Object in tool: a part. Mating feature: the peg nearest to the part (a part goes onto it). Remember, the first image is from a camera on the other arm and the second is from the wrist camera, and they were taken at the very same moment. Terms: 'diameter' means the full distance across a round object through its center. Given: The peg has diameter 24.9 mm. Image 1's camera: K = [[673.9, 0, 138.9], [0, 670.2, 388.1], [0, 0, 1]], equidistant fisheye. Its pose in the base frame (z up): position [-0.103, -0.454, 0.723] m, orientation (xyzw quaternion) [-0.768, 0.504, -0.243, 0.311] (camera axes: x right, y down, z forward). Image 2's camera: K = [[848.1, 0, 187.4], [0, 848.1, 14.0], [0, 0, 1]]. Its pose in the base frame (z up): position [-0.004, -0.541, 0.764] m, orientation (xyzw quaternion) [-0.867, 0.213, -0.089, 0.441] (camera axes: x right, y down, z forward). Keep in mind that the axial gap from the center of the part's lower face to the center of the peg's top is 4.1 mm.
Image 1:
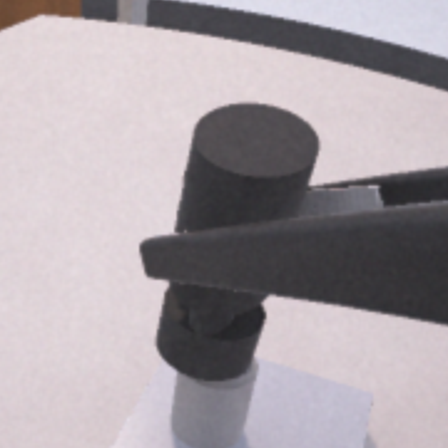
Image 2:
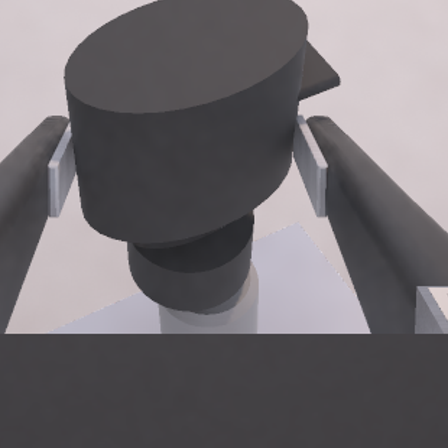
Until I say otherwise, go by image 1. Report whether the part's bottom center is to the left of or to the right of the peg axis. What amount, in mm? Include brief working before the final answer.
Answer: Bottom at (204,347), peg at (219,357)
Gap along the axis ≈ 4.1 mm
Pushed straight on, it lands at (202,357)
Its miss has a component of 16.6 px left
Scale that way ≈ 3.28 px/mm
Offset = 16.6 / 3.28 = 5.1 mm
Final answer: 5.1 mm left
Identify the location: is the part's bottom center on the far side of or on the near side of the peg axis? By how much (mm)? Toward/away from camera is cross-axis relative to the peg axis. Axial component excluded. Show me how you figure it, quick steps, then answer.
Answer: Image 1: bottom at (204,347), peg at (219,357)
Image 2: bottom at (189,256), peg at (207,276)
Let g be the gap along the axis, d the offset away from image 1's camera, and s the offset to the right in image 1
s ≈ -5.0 mm
In image 1 it looks 2.2 mm out along the axis: 0.77 g + 0.64 d + 0.01 s = 2.2
In image 2 it looks -4.2 mm across the axis (right is positive): 0.8 d + 0.61 s = -4.2
Solving: g = 4.1 mm, d = -1.4 mm
Final answer: 1.4 mm to the near side
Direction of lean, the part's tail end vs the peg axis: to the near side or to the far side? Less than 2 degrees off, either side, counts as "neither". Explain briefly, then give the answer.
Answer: If it were straight, the part would be seen about 51° from end-on
It's seen about 50° from end-on
Its tail end leans 51 - 50 = 1° to the near side, so its bottom points to the far side
Final answer: neither
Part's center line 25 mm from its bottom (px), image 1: (221,280)
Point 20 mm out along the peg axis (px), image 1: (229,304)
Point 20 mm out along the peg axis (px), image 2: (205,222)
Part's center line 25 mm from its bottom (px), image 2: (189,192)
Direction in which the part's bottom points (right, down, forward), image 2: [0.00, 0.76, 0.65]
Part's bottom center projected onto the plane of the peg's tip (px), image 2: (190,266)
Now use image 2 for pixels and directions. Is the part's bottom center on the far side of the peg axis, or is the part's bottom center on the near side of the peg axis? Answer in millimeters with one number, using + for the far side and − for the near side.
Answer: 3.2
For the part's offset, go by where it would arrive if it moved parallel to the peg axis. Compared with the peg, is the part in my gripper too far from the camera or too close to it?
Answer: It's too far from the camera.
